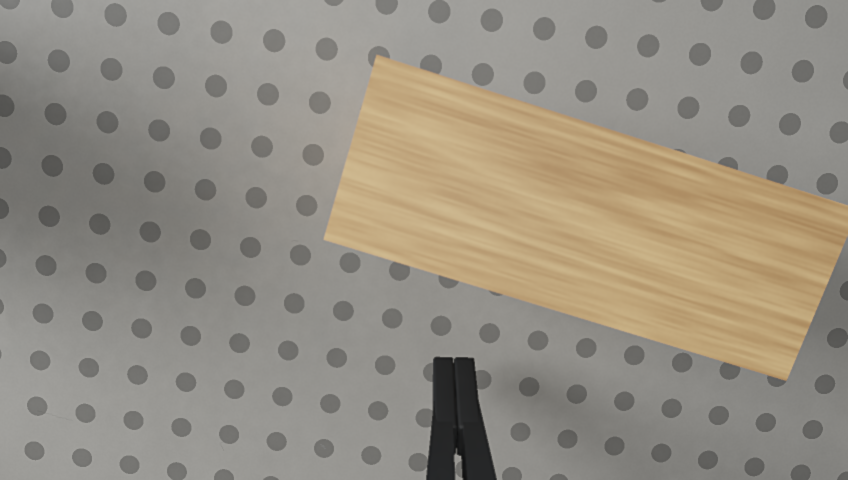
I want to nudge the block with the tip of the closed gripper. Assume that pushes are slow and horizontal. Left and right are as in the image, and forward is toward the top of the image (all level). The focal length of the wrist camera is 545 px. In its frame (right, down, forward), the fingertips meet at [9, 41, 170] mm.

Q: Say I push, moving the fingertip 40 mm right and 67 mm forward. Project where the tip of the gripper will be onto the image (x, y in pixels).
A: [590, 154]

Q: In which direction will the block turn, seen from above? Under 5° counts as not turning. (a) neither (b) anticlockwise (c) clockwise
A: b
